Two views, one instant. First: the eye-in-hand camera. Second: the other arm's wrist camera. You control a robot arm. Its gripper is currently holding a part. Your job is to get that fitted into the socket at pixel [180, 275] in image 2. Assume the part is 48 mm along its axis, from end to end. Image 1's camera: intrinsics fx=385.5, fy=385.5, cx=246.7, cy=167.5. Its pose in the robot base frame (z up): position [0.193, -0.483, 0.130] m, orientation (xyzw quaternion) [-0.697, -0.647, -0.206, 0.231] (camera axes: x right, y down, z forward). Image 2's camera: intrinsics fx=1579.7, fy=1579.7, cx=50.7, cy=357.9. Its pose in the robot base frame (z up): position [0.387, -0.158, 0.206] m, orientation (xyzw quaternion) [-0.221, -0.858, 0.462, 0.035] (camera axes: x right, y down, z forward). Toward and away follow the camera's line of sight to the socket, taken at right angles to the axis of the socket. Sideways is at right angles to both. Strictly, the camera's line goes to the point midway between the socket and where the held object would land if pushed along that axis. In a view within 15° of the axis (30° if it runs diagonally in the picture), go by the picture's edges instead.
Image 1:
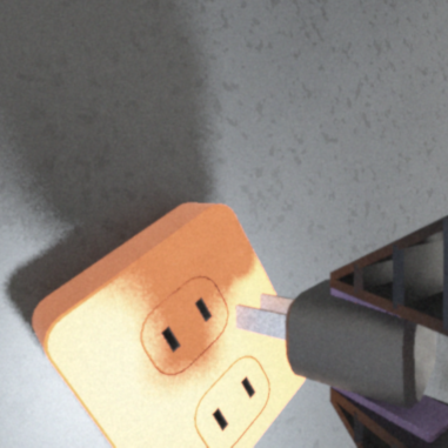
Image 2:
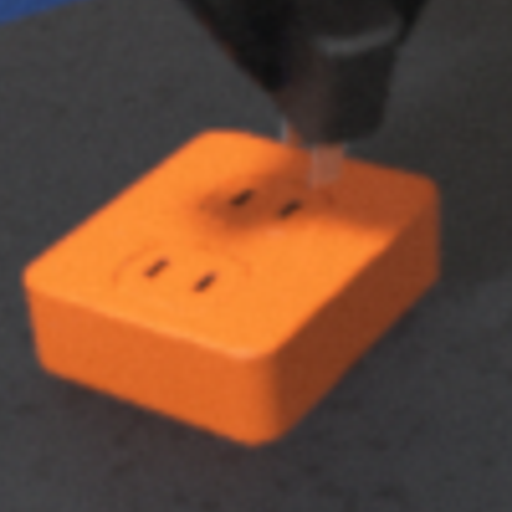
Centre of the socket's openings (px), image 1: (234, 403)
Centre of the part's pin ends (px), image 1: (249, 309)
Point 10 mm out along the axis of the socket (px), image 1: (253, 417)
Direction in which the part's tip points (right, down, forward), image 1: [-0.83, 0.03, 0.56]
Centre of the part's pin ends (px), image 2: (309, 163)
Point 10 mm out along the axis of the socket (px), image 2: (176, 235)
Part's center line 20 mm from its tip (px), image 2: (319, 96)
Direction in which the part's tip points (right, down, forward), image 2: [0.03, 0.59, 0.81]
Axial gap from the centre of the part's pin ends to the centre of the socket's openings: 1.44 cm
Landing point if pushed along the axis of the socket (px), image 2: (312, 220)
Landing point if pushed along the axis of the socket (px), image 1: (222, 298)
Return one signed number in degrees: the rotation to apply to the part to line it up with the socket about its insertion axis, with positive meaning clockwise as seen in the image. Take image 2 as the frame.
-30
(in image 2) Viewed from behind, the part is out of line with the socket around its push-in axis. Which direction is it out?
Clockwise
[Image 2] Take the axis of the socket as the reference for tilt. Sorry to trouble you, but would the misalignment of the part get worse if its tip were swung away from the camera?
Yes
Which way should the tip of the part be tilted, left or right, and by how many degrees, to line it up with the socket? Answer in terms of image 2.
Right, 7 degrees
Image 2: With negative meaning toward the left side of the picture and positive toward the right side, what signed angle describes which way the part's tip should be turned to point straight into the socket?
+7°
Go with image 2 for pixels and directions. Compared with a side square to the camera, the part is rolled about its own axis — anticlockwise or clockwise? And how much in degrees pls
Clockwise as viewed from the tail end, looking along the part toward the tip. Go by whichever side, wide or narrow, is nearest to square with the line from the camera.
Can't tell exactly from this view: somewhere between 9° anticlockwise and 43° anticlockwise. A closer look or another angle would help.
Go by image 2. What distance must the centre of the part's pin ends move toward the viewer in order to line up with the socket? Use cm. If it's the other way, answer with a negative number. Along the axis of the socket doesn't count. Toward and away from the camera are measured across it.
+1.72
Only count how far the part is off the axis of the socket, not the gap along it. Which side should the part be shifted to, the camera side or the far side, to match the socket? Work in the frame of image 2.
The camera side, 17.2 mm.
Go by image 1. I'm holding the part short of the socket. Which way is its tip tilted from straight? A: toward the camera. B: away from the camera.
A
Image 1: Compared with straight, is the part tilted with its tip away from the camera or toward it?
It's tilted with its tip toward the camera.
